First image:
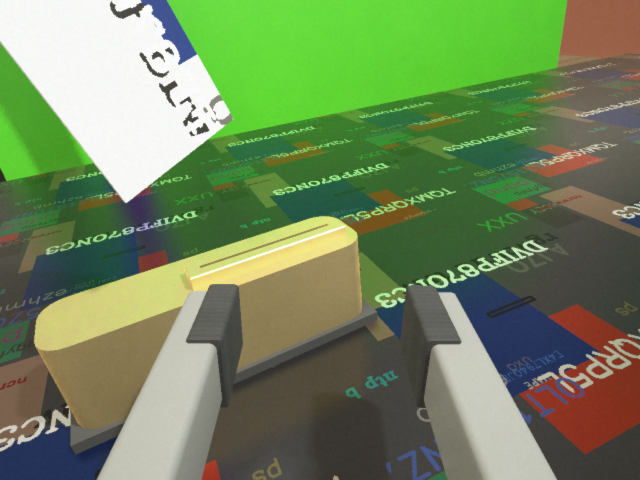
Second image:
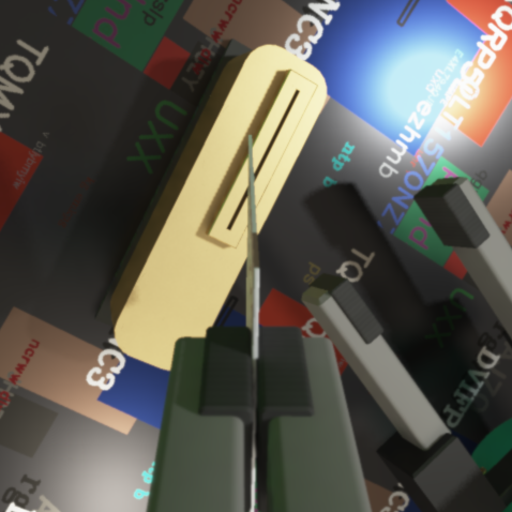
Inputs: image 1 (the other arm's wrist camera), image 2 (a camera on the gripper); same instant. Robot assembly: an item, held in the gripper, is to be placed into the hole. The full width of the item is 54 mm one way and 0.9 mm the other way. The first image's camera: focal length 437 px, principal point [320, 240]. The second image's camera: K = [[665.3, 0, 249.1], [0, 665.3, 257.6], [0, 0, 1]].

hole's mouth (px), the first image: [267, 244]
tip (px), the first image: [185, 156]
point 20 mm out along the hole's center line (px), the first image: [259, 198]
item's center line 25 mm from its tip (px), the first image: [140, 88]
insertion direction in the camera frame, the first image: [0.10, 0.87, 0.48]
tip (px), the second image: [248, 225]
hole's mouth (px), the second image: [263, 160]
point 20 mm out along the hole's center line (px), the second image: [279, 163]
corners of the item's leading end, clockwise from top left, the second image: [248, 139], [251, 139], [249, 301], [246, 301]
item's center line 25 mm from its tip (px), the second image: [249, 260]
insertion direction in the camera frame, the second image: [-0.24, -0.19, 0.95]
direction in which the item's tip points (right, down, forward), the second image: [-0.01, -0.42, 0.91]
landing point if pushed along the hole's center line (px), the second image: [221, 208]
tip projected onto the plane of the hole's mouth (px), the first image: [210, 255]
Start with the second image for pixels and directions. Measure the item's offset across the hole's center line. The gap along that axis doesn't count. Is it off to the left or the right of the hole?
left
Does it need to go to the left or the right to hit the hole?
right
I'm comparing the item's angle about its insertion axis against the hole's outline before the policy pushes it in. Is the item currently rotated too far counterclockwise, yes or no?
Yes.
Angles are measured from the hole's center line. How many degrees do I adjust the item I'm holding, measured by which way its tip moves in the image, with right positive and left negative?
-13°
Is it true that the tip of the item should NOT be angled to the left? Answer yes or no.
no
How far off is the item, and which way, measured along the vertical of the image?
16.5 mm toward the bottom
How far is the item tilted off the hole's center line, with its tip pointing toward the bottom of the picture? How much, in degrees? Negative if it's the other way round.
-13
